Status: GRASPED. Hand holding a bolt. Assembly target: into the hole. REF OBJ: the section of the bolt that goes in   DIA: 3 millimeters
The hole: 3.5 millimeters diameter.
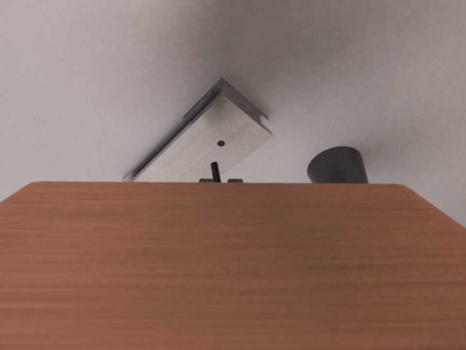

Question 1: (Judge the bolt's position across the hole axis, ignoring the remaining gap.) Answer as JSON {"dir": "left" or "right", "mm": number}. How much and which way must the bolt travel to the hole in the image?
{"dir": "right", "mm": 3.1}
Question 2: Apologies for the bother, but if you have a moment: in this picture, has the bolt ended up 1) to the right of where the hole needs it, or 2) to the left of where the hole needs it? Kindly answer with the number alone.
2
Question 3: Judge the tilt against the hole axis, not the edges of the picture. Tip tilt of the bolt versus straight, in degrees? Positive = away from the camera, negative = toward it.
-10.8°
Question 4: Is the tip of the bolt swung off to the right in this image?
No.
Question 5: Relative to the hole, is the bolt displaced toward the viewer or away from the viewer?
Toward the viewer
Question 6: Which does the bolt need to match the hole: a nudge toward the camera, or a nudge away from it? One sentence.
It needs a nudge away from the camera.
